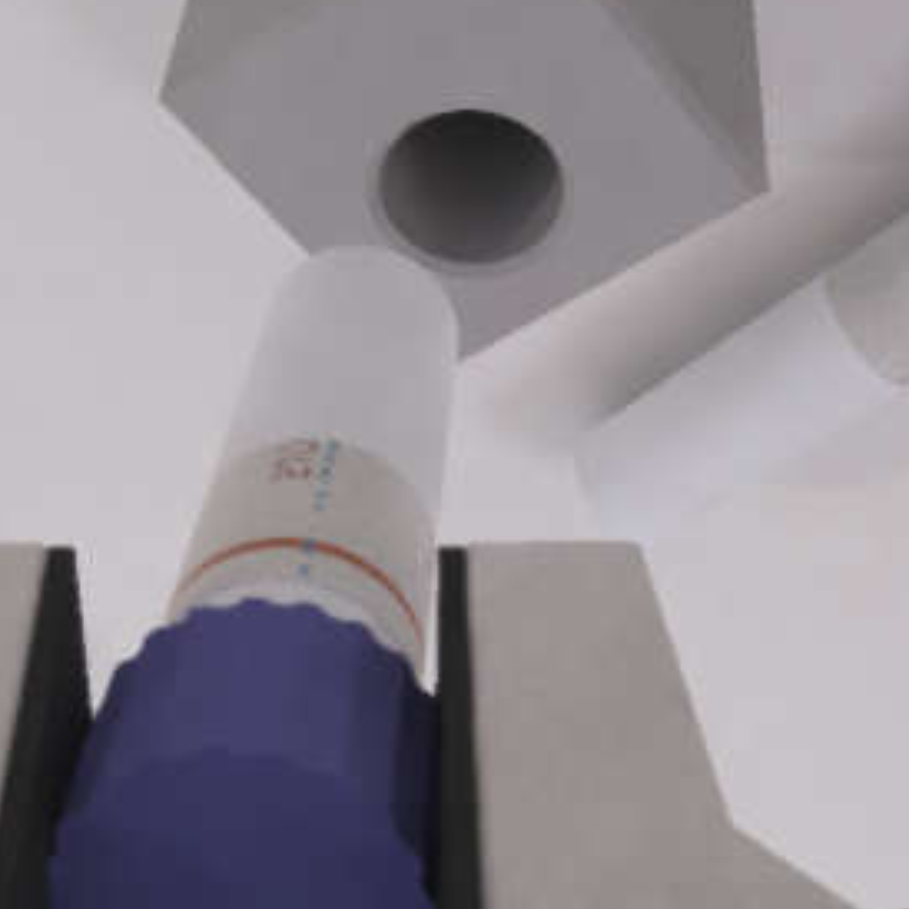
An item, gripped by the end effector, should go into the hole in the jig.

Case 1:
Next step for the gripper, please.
Tilt the item's tail end 17.1 deg to the far side, pivoting on its leading end. Shift the item 6.8 mm right and 1.6 mm to the far side. Then push it straight in.

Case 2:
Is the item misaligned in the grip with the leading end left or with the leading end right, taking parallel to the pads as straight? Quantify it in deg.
right, 4.1 deg

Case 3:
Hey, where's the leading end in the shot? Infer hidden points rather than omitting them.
(361, 332)

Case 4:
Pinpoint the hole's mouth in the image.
(470, 195)

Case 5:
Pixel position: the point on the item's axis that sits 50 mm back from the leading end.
(281, 705)

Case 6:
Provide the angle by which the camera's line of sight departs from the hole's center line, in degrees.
35.2 deg

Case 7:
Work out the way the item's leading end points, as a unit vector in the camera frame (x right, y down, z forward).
[0.04, -0.42, 0.91]

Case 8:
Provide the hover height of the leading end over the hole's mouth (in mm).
19.9 mm

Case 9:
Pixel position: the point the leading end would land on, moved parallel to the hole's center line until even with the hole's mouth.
(384, 168)

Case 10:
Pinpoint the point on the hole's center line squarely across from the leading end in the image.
(456, 360)

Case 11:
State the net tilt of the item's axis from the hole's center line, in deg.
17.2 deg
